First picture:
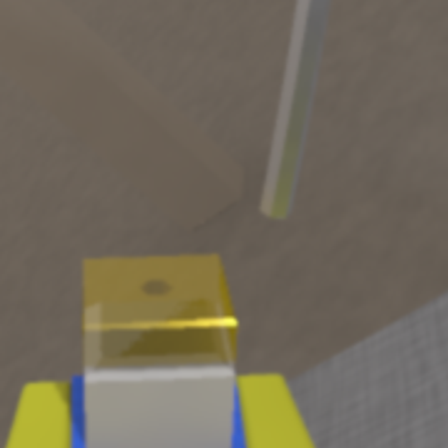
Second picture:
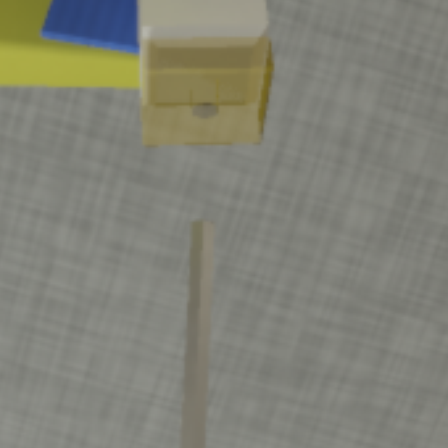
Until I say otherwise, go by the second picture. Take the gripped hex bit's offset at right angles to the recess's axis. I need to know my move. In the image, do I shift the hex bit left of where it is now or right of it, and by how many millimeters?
Right of it, 1.2 mm
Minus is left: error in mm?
-1.2 mm
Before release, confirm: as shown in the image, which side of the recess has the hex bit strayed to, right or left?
Left
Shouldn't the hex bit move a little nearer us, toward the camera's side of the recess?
Yes
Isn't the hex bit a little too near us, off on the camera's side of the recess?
No
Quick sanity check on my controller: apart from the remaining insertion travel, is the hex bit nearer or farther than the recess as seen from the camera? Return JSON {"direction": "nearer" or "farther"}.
{"direction": "farther"}
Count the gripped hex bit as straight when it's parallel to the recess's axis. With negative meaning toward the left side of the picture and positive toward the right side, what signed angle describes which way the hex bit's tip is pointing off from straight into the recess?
+6°
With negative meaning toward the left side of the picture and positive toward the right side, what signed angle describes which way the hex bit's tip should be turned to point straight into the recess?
-6°
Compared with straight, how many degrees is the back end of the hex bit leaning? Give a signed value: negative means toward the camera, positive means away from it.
+6°
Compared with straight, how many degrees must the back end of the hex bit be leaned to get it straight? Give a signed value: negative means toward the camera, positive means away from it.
-6°
